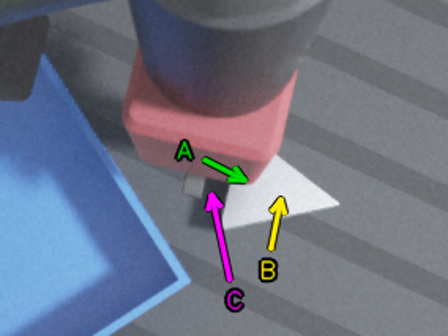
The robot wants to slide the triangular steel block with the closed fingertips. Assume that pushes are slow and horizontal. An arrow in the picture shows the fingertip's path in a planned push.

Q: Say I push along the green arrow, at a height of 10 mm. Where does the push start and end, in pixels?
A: From (204, 159) to (243, 179)

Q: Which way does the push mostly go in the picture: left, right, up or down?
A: right

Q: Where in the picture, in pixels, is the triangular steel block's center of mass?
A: (265, 190)

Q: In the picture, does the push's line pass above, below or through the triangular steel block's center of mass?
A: Through it

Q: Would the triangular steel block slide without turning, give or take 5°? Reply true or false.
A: true
